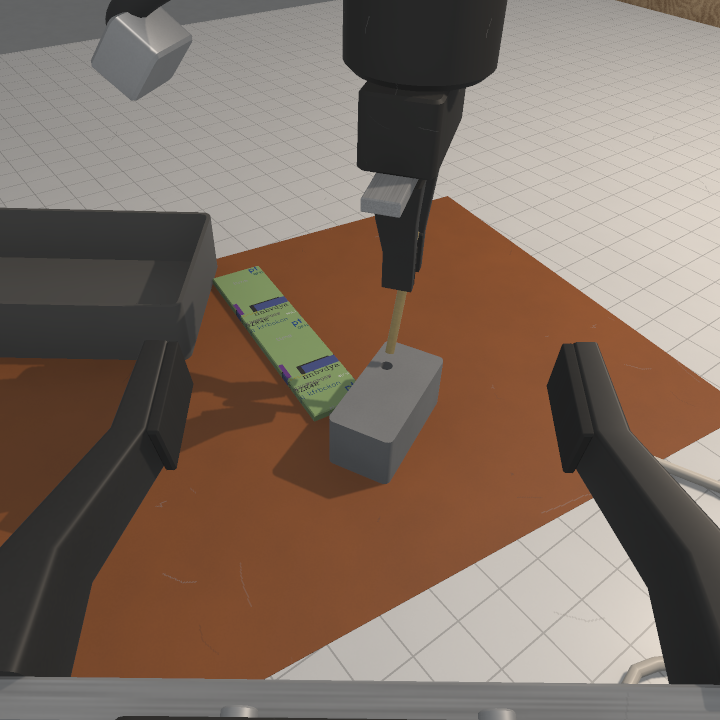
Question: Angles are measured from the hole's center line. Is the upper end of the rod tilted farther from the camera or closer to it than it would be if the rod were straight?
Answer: farther
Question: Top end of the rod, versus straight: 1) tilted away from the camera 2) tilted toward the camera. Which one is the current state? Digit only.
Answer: 1
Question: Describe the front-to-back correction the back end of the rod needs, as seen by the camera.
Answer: Leaning toward the camera
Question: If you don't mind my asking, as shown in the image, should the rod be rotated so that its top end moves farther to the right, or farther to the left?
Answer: Its top end should move 6.8° farther to the left.
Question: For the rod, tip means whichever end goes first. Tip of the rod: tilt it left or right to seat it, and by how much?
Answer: Right by 6.8°
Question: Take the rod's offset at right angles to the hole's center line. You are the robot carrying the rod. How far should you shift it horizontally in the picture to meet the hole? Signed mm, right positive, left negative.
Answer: -1.1 mm
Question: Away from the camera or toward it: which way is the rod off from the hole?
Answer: away
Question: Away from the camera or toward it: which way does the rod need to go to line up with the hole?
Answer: toward
